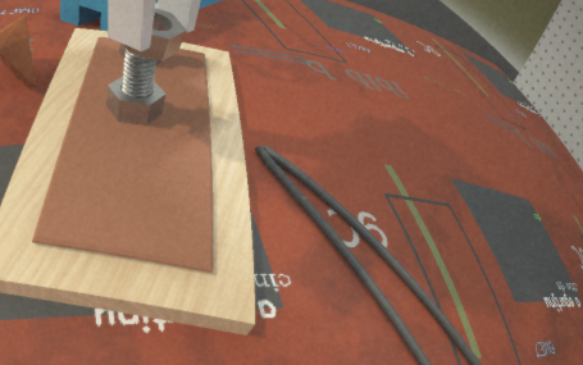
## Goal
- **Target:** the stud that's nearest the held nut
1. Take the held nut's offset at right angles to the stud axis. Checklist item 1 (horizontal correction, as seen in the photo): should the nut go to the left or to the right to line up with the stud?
Left

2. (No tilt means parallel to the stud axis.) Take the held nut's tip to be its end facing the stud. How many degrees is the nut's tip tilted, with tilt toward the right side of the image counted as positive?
-7.7°

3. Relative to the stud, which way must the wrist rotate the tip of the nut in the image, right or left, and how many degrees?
Right, 7.7 degrees

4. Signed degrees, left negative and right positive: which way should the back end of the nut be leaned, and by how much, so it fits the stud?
-7.7°

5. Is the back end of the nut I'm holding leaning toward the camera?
Yes.

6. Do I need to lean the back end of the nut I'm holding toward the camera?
No.

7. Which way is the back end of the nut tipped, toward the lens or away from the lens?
Toward the lens
